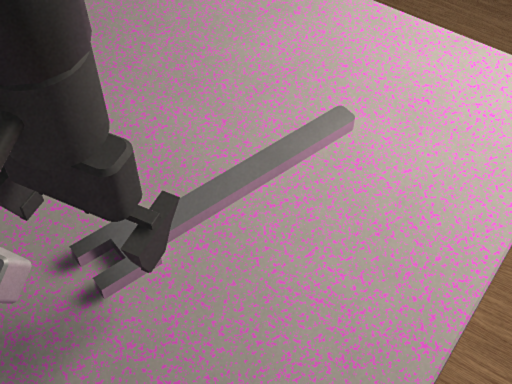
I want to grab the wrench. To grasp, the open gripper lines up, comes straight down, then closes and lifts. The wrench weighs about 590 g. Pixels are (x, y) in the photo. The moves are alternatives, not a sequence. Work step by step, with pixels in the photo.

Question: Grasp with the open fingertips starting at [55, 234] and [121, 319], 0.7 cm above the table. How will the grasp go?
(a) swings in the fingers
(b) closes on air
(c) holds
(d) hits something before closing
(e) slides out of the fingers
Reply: Way in: clear.
The fingers overlap it by 0.5 cm from their tips.
Width at the pads: 4.5 cm
Once gripped, the pads press on it head-on.
Weight: about 590 g
Center of mass: [216, 194], 11.2 cm horizontally from the middle of where it's gripped
That's more twist than the pads can resist.
Answer: a

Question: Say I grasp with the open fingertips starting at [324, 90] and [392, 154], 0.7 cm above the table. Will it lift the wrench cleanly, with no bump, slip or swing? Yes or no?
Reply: Way in: clear.
The fingers overlap it by 0.6 cm from their tips.
Width at the pads: 2.0 cm
Once gripped, the pads press on it head-on.
Weight: about 590 g
Center of mass: [216, 194], 13.6 cm horizontally from the middle of where it's gripped
That's more twist than the pads can resist.
Answer: No

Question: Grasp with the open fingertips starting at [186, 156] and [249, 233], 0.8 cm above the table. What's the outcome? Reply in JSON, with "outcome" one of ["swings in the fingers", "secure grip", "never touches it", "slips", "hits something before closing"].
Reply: Way in: clear.
The fingers overlap it by 0.5 cm from their tips.
Width at the pads: 2.1 cm
Once gripped, the pads press on it head-on.
Weight: about 590 g
Center of mass: [216, 194], 0.1 cm horizontally from the middle of where it's gripped
The pads can hold that.
Answer: {"outcome": "secure grip"}

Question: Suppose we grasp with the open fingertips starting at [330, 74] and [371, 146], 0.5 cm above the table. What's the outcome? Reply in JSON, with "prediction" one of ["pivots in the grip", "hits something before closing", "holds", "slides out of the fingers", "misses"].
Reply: Way in: clear.
The fingers overlap it by 0.8 cm from their tips.
They meet a corner or a slope.
That's too steep for friction to hold.
Answer: {"prediction": "slides out of the fingers"}

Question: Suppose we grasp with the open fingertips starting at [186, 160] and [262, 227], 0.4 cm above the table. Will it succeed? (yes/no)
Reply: Way in: clear.
The fingers overlap it by 0.9 cm from their tips.
Width at the pads: 2.2 cm
Once gripped, the pads press on it head-on.
Weight: about 590 g
Center of mass: [216, 194], 0.6 cm horizontally from the middle of where it's gripped
The pads can hold that.
Answer: yes

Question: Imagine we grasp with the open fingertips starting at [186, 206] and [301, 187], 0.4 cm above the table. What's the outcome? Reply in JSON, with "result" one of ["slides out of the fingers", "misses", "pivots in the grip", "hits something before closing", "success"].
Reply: Way in: a finger hits the wrench at [179, 211].
Answer: {"result": "hits something before closing"}
